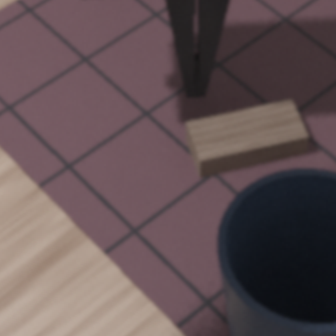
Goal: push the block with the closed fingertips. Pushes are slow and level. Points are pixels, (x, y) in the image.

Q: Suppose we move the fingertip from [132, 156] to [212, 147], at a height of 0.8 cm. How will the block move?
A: It slides along with almost no turn.
